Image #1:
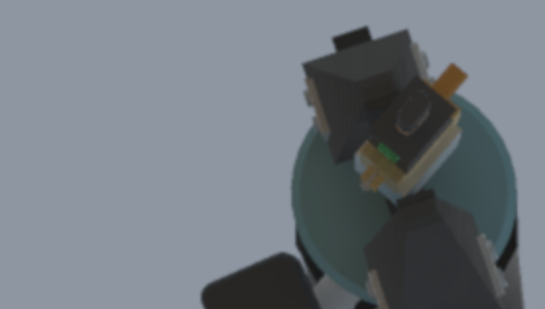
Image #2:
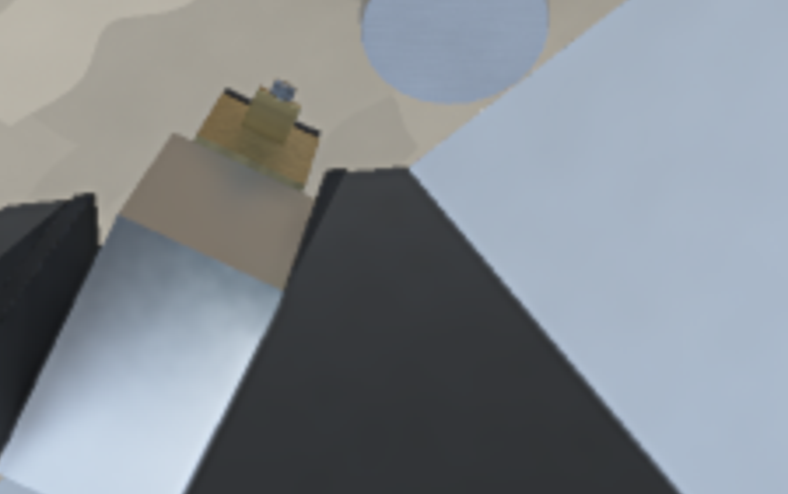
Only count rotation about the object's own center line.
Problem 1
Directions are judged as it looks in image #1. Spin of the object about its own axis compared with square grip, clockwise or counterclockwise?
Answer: counterclockwise

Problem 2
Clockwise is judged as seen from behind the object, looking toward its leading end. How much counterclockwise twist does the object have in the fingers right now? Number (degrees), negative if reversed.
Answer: -31

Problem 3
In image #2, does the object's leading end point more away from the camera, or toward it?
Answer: away

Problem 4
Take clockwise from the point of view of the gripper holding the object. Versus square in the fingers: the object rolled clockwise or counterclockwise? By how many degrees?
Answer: 31° clockwise
